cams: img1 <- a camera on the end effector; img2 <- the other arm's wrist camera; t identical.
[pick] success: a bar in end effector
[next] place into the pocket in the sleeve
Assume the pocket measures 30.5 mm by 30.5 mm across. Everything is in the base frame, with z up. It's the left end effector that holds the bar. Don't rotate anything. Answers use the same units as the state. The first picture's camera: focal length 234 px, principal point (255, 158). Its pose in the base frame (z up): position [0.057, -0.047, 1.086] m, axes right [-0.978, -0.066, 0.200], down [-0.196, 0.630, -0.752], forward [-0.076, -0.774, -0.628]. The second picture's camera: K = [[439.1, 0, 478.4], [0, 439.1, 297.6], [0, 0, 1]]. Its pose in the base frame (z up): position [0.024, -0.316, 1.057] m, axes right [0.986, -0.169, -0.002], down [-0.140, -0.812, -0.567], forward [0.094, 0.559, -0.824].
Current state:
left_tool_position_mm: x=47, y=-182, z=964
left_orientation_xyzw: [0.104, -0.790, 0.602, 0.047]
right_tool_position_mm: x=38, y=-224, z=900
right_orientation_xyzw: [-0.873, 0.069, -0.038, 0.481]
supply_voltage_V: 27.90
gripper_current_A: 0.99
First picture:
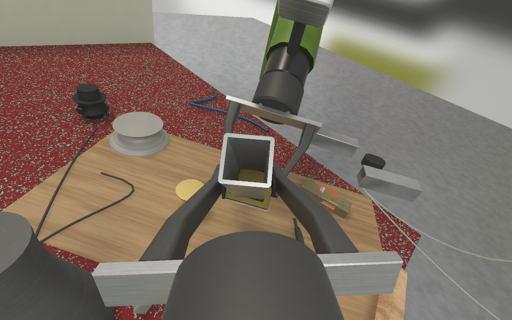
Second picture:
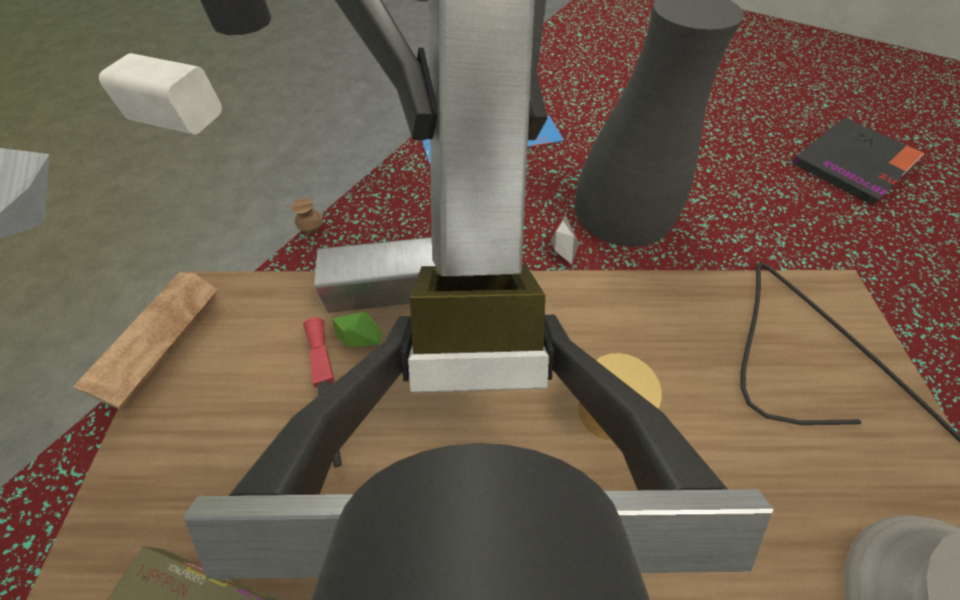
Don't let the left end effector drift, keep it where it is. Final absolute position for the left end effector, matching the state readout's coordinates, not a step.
x=47, y=-182, z=964
